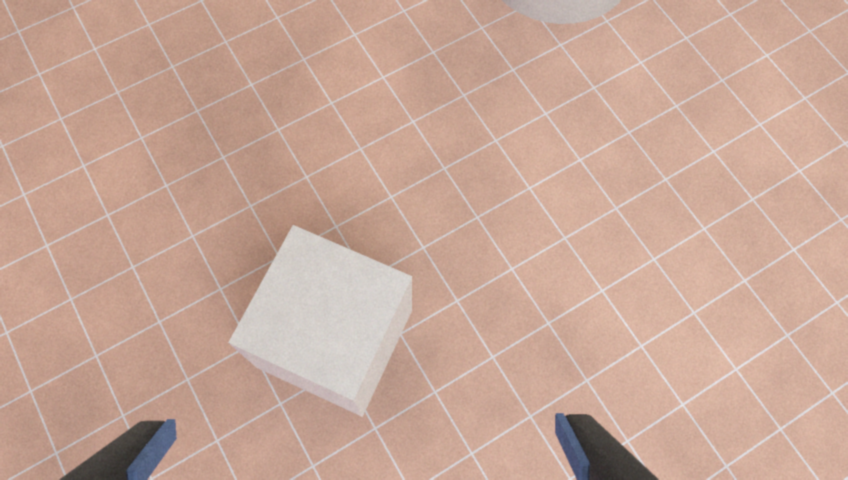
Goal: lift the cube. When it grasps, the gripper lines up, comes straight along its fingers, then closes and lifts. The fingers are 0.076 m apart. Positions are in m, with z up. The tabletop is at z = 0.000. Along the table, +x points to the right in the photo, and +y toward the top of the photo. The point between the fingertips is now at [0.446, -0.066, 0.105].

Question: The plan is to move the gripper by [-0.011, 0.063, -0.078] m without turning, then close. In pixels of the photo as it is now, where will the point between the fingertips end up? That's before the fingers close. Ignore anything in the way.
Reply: [353, 255]

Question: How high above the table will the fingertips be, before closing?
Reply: 0.027 m

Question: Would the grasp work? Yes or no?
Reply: No

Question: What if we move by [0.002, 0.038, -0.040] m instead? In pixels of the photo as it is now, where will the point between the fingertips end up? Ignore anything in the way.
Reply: [385, 295]

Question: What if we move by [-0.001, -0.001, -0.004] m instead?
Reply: [361, 433]
